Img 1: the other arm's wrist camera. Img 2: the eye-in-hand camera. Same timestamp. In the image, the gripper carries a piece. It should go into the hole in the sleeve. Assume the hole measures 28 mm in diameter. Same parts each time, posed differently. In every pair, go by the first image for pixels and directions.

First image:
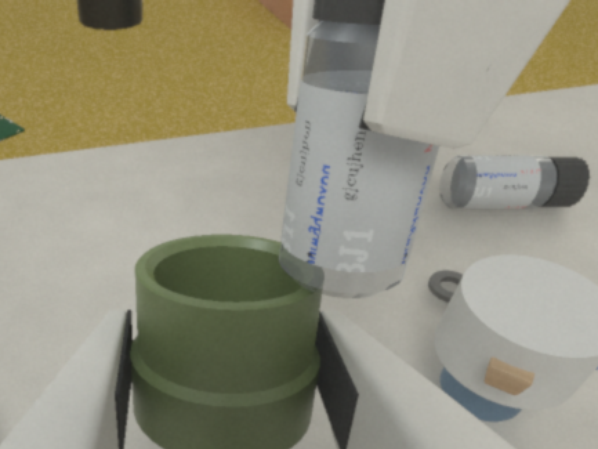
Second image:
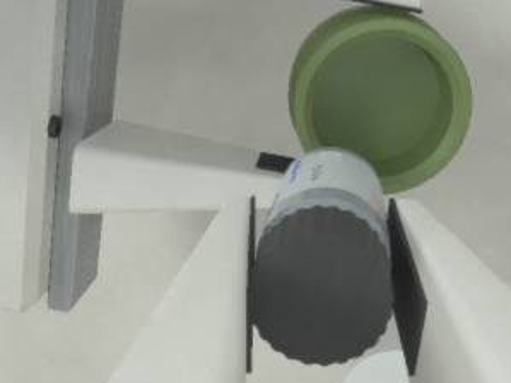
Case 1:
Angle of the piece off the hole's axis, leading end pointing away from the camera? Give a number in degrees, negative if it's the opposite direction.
4

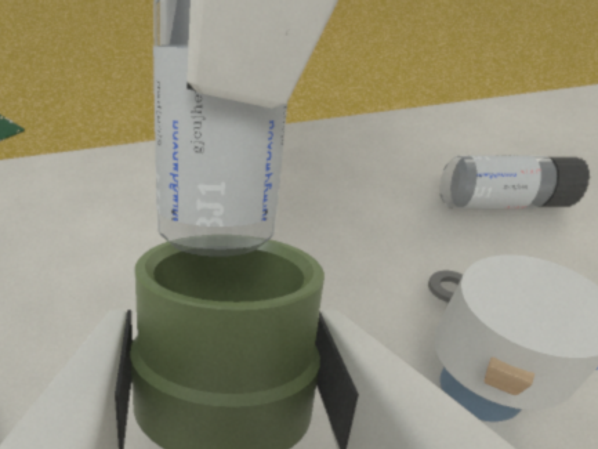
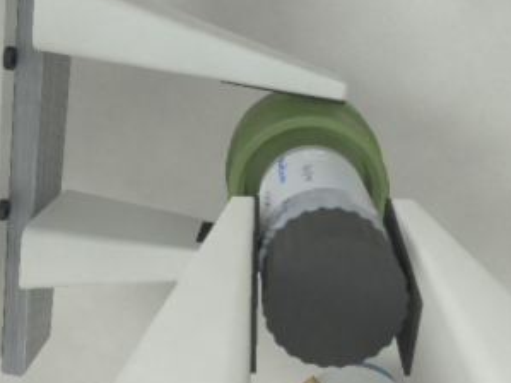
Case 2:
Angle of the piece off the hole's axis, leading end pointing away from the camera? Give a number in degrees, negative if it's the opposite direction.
0
